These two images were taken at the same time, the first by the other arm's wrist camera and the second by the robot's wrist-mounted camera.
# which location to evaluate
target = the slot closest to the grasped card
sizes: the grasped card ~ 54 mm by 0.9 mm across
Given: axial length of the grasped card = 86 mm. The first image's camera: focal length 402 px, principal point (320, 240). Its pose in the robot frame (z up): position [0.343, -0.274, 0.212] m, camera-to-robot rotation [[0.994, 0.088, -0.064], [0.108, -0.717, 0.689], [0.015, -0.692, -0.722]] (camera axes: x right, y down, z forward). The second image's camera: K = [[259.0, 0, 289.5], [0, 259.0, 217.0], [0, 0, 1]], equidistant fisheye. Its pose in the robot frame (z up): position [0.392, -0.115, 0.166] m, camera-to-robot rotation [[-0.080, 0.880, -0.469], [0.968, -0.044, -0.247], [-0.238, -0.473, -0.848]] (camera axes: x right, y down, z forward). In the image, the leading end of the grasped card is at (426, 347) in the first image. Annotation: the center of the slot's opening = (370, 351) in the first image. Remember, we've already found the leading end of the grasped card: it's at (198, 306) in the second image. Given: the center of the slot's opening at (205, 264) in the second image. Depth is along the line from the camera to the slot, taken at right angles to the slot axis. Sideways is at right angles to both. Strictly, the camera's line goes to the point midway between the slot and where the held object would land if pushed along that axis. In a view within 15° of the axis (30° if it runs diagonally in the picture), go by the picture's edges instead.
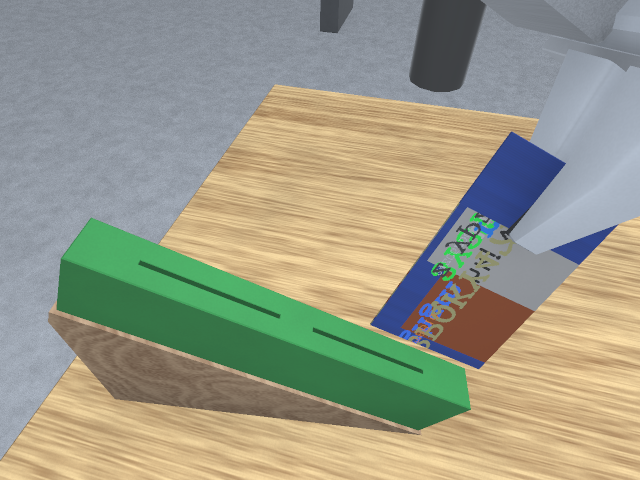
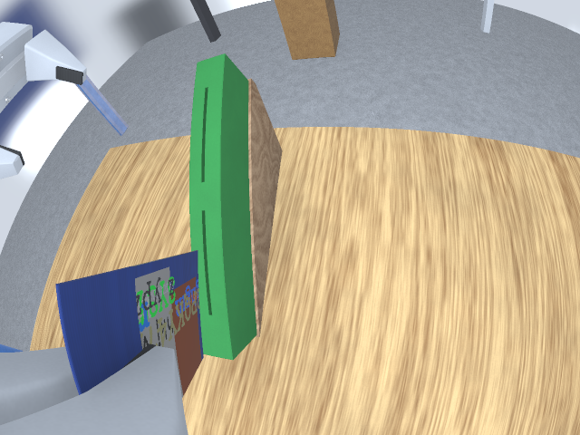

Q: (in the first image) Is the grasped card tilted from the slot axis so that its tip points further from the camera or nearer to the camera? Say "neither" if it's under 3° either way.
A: nearer
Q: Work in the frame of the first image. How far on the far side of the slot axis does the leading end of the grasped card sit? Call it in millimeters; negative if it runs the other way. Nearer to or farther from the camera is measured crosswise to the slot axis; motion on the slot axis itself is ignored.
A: +15.3
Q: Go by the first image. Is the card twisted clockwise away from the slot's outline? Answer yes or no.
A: Yes
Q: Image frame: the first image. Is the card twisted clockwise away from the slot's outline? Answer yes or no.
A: Yes
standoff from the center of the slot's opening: 13.4 mm
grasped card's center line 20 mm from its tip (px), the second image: (186, 320)
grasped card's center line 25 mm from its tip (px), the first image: (462, 304)
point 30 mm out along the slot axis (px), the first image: (416, 320)
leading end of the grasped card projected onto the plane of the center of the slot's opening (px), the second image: (213, 299)
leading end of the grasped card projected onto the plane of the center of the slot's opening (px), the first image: (406, 359)
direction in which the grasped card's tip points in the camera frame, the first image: [-0.46, 0.78, 0.42]
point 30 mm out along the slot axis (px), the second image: (167, 274)
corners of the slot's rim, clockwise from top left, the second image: (201, 211), (204, 211), (211, 314), (208, 314)
